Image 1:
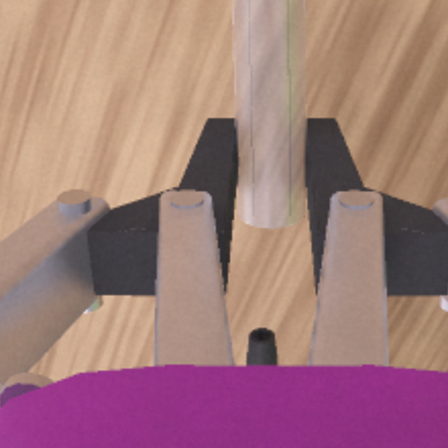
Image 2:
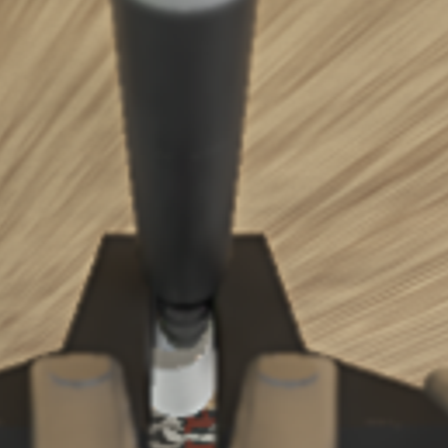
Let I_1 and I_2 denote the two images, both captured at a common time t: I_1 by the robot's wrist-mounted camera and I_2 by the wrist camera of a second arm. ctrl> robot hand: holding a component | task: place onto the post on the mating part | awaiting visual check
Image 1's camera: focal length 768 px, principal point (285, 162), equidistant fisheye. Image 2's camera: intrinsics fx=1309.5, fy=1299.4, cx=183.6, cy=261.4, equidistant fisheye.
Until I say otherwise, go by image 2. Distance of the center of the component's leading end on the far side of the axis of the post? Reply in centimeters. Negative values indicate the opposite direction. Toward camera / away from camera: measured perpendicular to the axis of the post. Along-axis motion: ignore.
0.61
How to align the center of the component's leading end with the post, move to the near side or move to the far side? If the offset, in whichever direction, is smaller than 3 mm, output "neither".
near side
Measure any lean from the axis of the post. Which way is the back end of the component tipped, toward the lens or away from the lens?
Away from the lens
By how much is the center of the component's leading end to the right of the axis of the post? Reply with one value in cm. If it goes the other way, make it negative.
-0.17
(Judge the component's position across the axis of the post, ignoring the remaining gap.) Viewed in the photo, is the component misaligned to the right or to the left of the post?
Left
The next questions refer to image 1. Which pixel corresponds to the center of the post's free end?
(261, 335)
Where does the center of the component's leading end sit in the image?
(272, 215)
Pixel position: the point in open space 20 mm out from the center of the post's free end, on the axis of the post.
(261, 241)
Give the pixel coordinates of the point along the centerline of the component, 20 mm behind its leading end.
(270, 105)
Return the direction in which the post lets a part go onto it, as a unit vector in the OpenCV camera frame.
[-0.01, 0.91, 0.40]
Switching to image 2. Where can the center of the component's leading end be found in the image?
(169, 326)
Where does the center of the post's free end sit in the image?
(184, 329)
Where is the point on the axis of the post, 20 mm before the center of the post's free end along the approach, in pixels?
(184, 368)
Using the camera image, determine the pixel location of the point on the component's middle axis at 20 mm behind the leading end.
(173, 352)
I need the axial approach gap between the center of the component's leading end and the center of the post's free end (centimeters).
2.19
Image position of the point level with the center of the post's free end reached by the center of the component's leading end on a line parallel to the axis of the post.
(167, 279)
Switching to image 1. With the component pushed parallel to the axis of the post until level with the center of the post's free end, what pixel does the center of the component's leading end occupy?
(272, 316)
